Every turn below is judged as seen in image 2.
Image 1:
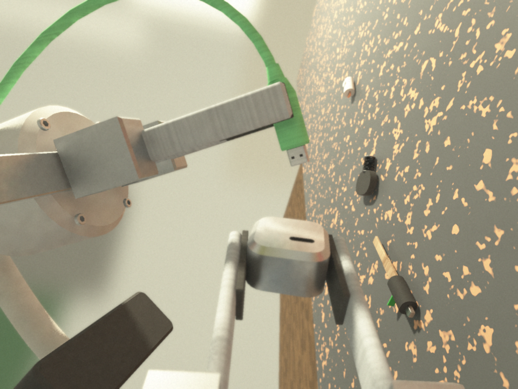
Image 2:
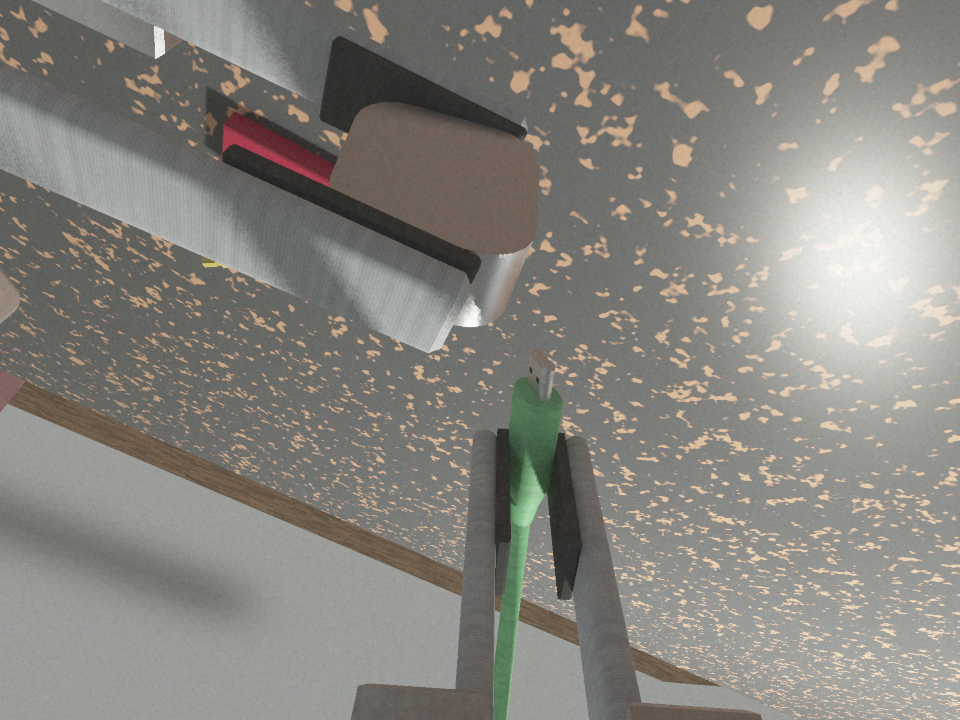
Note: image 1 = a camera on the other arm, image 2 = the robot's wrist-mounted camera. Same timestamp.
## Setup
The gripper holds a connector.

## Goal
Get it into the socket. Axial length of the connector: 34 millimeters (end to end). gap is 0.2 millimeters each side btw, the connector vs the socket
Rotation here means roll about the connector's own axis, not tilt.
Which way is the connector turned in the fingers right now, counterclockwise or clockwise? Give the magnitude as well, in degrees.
counterclockwise, 18°

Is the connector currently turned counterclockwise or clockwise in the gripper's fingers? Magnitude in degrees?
counterclockwise, 18°
